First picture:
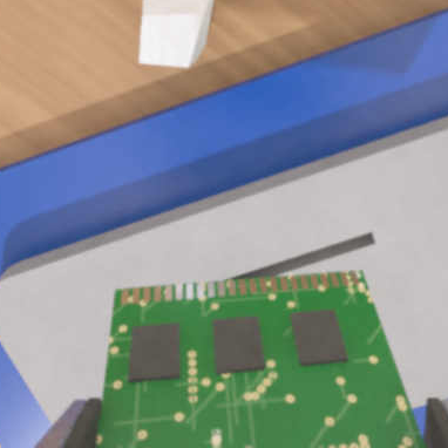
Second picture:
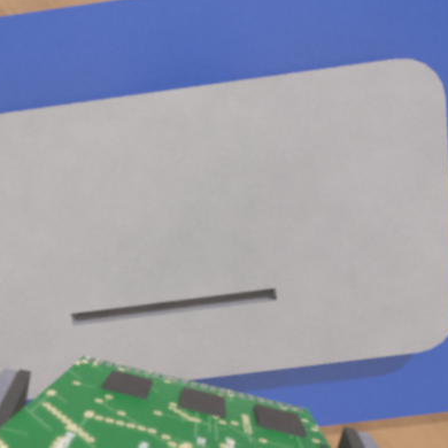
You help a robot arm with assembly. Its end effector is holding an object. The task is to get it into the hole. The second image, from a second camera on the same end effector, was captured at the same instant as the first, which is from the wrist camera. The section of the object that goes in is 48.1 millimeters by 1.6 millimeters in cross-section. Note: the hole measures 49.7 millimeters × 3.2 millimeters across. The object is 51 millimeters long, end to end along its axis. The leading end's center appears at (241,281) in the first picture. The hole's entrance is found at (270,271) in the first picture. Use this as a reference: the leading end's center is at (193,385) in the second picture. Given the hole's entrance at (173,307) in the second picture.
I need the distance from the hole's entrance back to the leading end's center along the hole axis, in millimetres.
17.9 mm
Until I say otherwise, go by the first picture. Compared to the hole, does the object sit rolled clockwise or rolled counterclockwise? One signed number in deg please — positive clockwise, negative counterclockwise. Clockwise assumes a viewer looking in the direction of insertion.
19
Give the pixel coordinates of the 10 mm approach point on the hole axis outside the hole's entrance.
(272,295)
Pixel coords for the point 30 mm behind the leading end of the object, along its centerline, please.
(259,431)
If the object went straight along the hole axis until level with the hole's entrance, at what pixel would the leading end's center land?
(242,238)
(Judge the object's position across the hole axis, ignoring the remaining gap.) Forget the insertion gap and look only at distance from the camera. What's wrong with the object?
Too close to the camera.
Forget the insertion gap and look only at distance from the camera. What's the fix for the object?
Move it away from the camera.
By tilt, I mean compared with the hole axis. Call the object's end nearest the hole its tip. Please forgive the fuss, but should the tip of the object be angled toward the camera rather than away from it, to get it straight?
No
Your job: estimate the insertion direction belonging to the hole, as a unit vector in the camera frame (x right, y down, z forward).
[-0.03, -0.34, 0.94]
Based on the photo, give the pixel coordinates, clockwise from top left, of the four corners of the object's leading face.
(117,288), (359,269), (358,274), (118,293)
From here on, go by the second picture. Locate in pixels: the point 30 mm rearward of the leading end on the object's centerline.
(187,434)
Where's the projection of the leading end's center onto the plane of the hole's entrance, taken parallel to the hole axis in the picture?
(192,344)
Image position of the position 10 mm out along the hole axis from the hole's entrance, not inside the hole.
(171,325)
